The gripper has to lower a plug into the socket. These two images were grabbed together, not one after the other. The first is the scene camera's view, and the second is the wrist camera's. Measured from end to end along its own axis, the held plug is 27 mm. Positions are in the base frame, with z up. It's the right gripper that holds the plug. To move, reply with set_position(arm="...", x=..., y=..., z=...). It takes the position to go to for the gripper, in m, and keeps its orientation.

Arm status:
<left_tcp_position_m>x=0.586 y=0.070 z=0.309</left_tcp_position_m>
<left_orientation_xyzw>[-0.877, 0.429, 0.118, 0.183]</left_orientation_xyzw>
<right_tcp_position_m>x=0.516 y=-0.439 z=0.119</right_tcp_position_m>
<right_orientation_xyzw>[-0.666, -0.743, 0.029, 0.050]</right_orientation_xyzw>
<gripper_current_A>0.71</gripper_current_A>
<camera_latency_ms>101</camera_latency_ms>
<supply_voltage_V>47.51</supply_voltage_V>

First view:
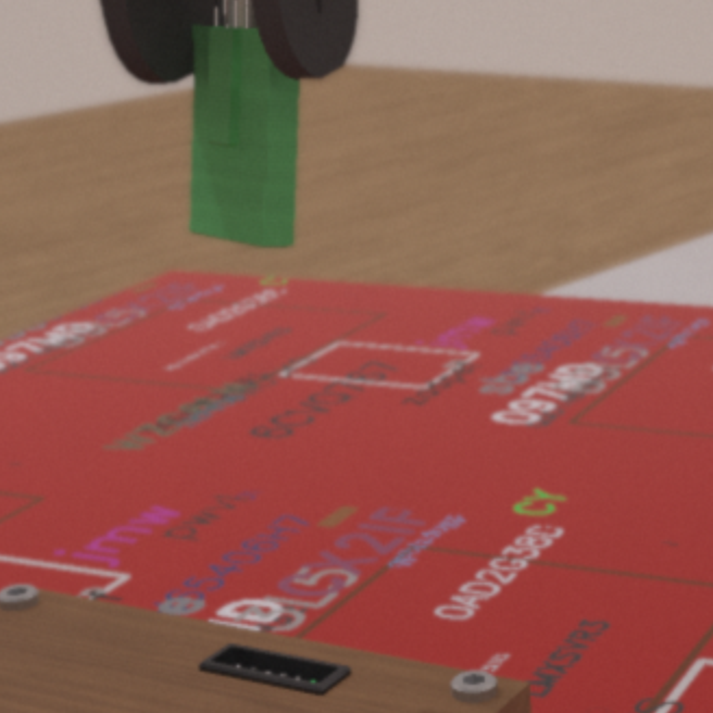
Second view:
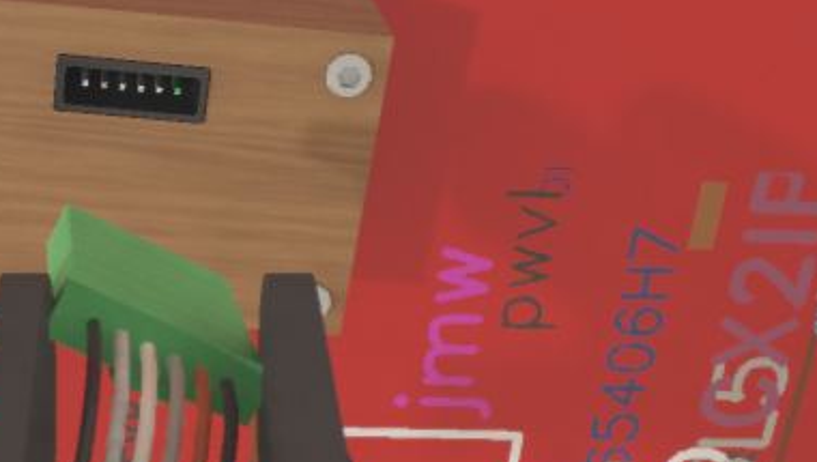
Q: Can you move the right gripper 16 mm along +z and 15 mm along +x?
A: set_position(arm="right", x=0.531, y=-0.439, z=0.135)
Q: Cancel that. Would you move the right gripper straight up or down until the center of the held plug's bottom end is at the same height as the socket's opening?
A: set_position(arm="right", x=0.516, y=-0.439, z=0.059)
